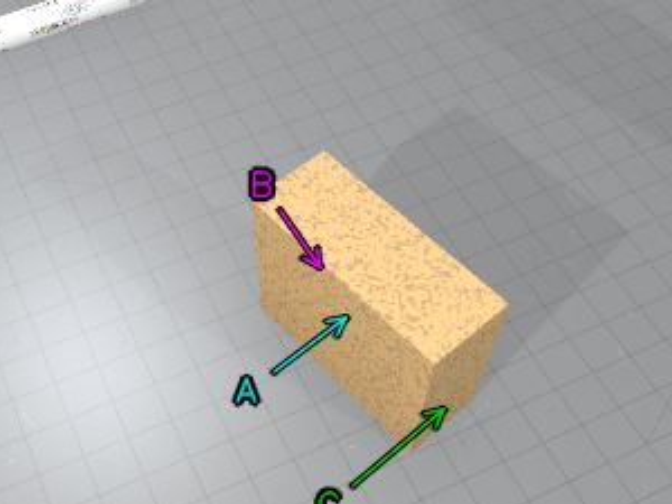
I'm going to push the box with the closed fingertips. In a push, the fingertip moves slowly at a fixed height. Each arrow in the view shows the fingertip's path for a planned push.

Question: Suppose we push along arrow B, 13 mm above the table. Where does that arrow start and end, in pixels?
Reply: From (279, 209) to (320, 267)

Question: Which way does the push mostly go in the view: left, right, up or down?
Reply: down

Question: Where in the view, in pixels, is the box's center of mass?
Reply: (368, 306)

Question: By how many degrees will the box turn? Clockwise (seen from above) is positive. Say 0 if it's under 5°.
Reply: 0
